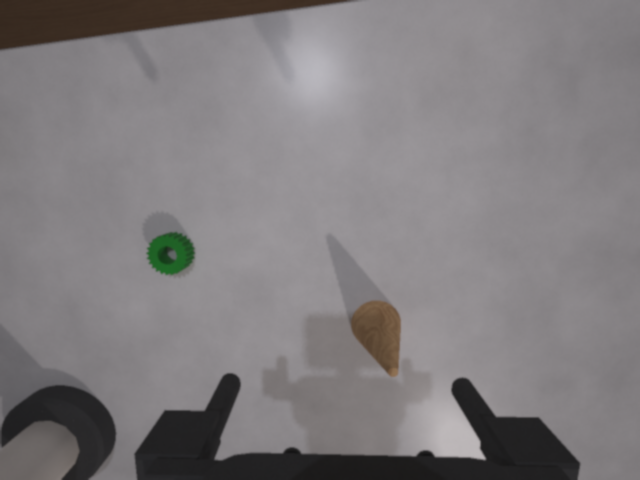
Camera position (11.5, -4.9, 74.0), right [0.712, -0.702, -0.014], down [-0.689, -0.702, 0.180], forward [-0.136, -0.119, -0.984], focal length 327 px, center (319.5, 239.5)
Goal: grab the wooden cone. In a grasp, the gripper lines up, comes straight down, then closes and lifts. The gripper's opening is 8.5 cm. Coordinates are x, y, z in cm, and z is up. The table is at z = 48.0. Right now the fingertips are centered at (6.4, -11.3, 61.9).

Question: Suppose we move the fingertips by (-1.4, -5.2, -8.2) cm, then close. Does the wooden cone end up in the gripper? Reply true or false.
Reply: false

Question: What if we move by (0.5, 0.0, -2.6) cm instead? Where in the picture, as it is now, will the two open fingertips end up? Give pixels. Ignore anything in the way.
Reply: (261, 343) and (436, 346)

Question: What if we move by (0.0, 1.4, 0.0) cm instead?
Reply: (216, 359) and (426, 363)
